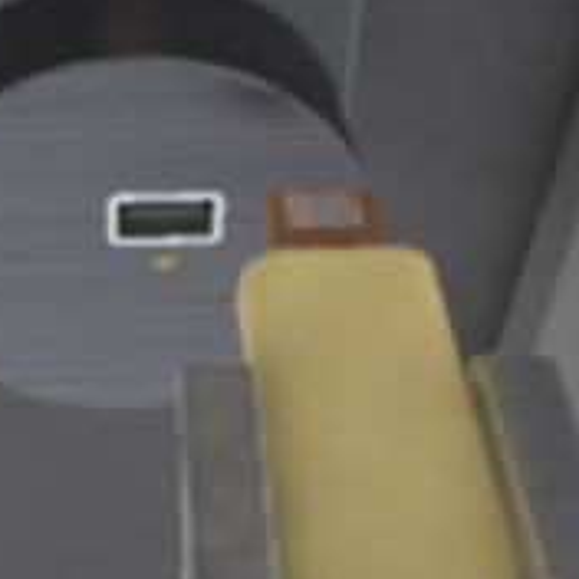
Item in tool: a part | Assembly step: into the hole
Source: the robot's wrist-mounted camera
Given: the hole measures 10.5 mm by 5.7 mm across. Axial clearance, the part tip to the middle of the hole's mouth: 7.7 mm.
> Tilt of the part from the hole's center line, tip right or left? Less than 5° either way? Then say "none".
none
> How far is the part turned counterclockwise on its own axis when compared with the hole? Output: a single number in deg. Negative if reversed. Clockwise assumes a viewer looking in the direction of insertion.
+0.7
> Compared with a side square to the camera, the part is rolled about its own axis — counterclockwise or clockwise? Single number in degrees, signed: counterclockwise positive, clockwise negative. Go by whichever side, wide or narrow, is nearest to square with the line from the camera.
-12.4
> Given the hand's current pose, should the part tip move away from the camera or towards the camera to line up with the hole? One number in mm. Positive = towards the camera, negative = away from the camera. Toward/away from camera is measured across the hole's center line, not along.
-7
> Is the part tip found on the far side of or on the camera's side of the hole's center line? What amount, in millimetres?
7 mm to the camera's side
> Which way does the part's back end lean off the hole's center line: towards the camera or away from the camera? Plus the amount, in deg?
6.2° away
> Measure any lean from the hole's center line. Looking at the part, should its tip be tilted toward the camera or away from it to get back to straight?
away
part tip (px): [316, 207]
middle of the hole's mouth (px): [165, 219]
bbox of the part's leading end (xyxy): [262, 187, 372, 226]
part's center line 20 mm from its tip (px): [361, 420]
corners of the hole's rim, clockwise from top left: [115, 199], [216, 197], [214, 237], [115, 240]
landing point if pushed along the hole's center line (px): [302, 147]
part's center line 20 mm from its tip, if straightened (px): [364, 403]
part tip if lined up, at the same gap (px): [171, 281]
